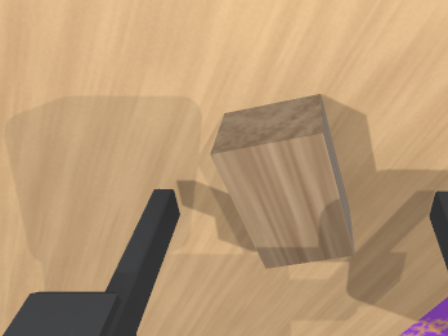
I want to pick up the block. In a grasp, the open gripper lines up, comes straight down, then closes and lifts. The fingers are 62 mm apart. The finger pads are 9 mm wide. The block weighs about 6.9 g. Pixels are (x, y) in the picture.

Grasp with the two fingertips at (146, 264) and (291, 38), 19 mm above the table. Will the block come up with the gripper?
No
